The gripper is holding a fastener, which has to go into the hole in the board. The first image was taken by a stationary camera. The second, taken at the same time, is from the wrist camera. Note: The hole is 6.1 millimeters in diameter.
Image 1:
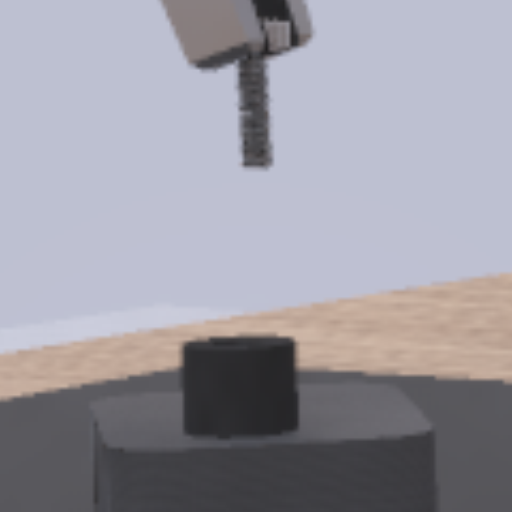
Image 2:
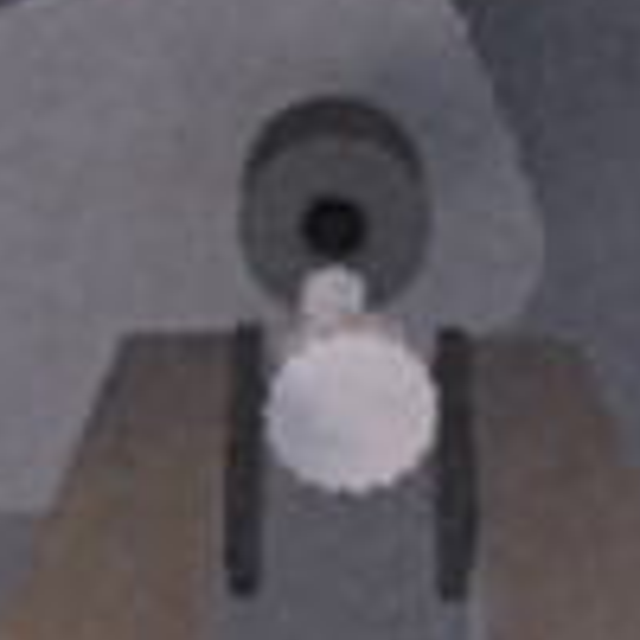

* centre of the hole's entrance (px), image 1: [237, 342]
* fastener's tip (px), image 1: [257, 166]
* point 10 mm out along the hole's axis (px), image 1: [234, 276]
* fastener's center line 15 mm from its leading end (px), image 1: [251, 66]
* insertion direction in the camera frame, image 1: [0.04, 0.98, 0.17]
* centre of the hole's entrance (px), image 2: [334, 230]
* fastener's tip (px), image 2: [332, 297]
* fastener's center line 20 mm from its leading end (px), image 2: [350, 406]
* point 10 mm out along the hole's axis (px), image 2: [335, 270]
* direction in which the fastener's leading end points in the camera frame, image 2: [-0.07, -0.43, 0.90]
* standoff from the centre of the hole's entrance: 26.3 mm
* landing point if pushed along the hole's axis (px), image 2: [328, 186]
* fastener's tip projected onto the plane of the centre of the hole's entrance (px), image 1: [265, 341]

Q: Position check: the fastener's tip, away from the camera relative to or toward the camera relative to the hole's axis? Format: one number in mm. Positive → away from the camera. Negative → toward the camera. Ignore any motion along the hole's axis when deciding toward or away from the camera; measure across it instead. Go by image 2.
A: -4.2

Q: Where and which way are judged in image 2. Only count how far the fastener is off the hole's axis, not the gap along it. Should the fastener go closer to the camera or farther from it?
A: Farther

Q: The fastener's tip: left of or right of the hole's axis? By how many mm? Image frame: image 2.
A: left, 0.4 mm

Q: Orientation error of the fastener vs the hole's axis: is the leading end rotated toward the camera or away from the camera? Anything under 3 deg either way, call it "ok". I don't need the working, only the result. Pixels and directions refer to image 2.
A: ok

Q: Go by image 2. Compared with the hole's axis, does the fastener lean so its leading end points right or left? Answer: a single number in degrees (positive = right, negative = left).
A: -3

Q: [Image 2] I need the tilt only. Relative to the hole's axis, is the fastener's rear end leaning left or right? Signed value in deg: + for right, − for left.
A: +3
